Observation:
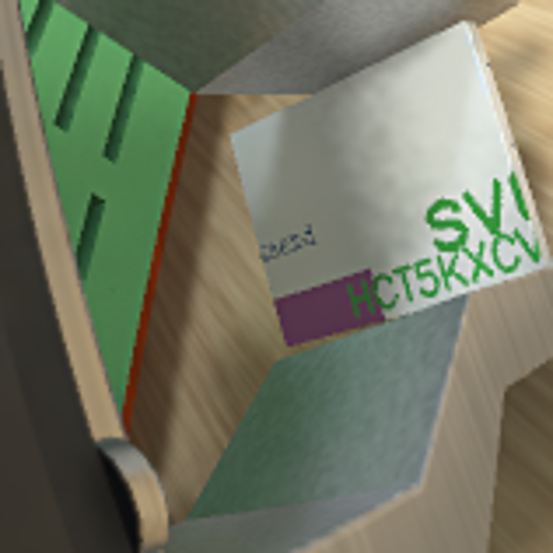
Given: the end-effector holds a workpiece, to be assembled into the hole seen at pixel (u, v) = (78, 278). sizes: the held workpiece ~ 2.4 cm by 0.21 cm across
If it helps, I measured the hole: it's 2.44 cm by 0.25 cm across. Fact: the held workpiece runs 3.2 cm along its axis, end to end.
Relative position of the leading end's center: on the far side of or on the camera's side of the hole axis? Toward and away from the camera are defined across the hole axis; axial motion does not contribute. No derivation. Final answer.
Far side
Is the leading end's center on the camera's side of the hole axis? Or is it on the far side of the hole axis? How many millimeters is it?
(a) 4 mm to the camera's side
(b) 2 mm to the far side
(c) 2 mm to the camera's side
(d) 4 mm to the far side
d
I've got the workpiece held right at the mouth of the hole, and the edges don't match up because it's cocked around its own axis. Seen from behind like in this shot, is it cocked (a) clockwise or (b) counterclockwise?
b
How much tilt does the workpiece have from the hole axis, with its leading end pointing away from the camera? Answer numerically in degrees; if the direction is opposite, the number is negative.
0.0
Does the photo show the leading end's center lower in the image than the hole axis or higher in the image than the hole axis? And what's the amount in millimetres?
4 mm lower
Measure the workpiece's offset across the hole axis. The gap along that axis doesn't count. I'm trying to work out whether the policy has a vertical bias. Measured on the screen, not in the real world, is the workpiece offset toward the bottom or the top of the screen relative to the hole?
Bottom
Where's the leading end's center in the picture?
[262, 239]
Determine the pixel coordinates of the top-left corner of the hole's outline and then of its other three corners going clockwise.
[91, 192], [106, 201], [65, 370], [49, 362]
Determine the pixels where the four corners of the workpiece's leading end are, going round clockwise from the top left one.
[228, 136], [241, 136], [298, 344], [285, 347]
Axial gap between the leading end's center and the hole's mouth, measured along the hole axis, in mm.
28 mm
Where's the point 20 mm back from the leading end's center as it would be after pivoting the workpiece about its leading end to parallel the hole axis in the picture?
[405, 184]
